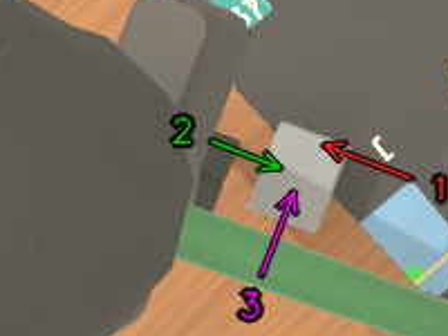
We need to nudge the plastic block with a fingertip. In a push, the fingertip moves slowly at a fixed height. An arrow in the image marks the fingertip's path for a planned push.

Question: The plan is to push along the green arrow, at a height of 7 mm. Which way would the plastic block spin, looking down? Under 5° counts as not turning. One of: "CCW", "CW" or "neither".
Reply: neither

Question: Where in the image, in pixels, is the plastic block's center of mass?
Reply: (299, 176)

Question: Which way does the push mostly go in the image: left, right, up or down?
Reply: right
